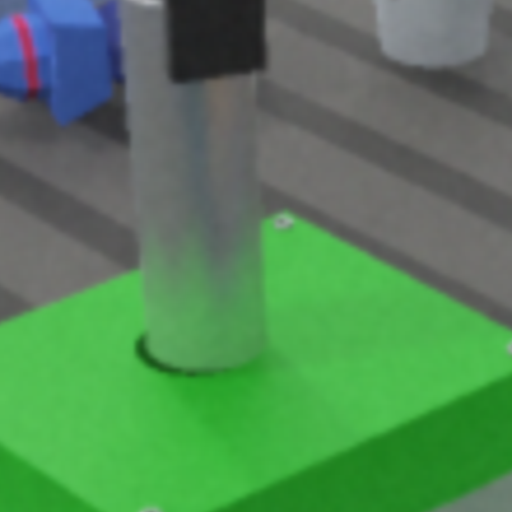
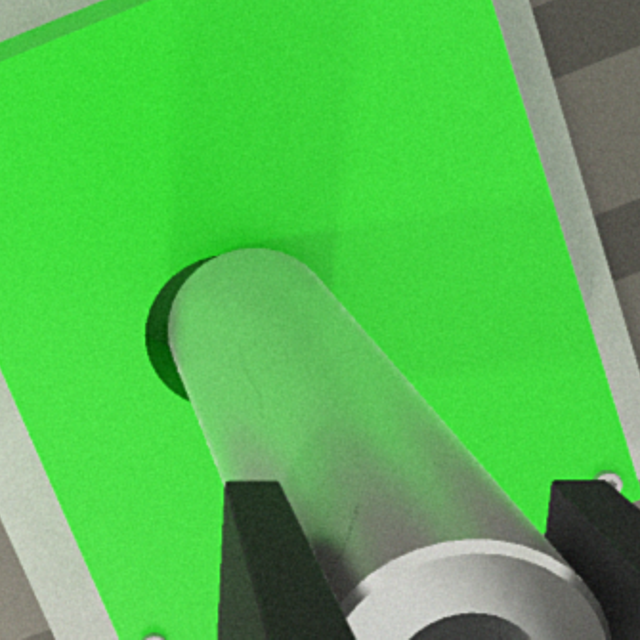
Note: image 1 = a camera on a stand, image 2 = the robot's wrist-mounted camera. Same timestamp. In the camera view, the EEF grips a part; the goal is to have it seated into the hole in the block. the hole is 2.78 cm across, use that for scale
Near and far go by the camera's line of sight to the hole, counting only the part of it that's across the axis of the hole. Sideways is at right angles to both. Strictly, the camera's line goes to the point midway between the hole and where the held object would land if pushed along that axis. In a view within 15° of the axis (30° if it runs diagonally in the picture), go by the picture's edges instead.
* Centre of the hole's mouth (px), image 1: (195,345)
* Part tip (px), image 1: (207,340)
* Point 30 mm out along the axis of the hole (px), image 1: (187,225)
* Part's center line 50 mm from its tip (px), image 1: (193,135)
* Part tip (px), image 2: (250,327)
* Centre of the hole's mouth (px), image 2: (226,332)
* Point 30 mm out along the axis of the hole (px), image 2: (270,412)
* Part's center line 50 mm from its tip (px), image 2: (343,480)
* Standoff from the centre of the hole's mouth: 2.6 mm
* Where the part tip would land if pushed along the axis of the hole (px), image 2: (247,321)
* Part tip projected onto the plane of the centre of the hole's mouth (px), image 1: (208,350)
